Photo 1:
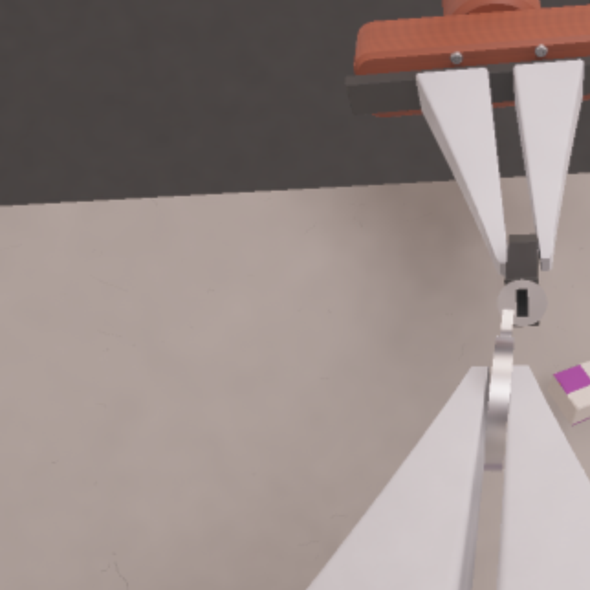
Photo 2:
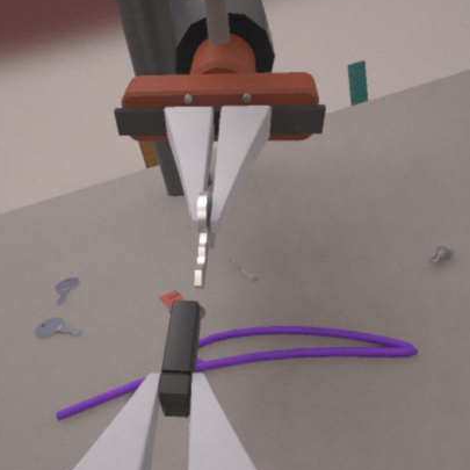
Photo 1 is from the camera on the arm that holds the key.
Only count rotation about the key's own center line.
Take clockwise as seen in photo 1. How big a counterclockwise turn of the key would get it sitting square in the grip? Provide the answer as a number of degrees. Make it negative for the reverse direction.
+6
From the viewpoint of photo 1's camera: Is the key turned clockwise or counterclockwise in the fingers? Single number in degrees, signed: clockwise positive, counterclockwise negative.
+6
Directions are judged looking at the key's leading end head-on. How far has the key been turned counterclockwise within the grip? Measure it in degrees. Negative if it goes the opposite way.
+6
